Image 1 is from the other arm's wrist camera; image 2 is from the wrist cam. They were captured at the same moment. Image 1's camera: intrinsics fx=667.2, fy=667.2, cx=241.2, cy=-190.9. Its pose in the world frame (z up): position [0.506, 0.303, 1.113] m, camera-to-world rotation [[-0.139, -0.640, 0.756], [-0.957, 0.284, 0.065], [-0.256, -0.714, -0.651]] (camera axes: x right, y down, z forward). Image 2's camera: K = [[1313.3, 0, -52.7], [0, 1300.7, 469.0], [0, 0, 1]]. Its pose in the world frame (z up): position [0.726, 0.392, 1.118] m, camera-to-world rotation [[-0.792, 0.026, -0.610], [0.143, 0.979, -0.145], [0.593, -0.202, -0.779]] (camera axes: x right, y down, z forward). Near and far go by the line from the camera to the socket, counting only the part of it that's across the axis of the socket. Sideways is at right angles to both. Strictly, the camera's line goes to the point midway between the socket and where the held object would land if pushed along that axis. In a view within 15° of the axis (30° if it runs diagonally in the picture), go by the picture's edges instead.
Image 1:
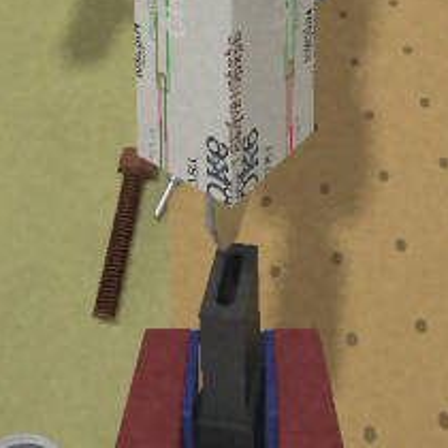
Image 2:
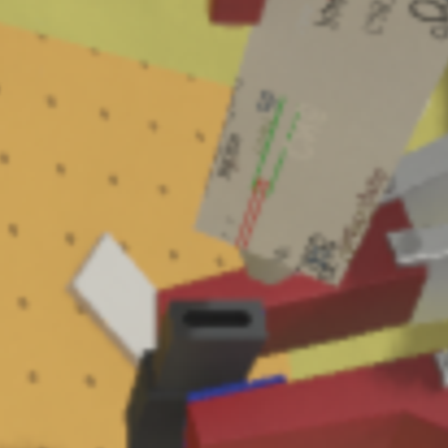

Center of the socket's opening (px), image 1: (230, 277)
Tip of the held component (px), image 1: (228, 242)
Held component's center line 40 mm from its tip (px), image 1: (227, 28)
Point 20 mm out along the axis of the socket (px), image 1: (226, 179)
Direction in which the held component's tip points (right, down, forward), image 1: [0.00, 0.99, 0.13]
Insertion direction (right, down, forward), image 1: [0.03, 0.99, 0.13]
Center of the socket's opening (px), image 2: (217, 318)
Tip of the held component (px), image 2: (260, 278)
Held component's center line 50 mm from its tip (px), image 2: (341, 73)
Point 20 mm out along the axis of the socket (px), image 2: (241, 256)
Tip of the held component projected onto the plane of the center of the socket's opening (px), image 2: (246, 313)
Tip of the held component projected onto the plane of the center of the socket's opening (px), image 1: (230, 301)
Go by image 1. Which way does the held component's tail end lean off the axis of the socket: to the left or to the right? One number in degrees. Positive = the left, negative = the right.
-2
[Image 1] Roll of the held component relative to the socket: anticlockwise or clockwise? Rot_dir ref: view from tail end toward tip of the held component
Clockwise
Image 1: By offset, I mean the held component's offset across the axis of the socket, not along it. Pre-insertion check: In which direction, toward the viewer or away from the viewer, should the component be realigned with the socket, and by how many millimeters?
Away from the viewer, 5.2 mm
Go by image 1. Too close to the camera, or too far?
Too close.
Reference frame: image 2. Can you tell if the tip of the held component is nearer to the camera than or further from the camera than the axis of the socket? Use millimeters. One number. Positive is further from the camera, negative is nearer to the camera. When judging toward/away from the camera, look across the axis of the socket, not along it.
3.0
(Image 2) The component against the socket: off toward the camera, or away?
away
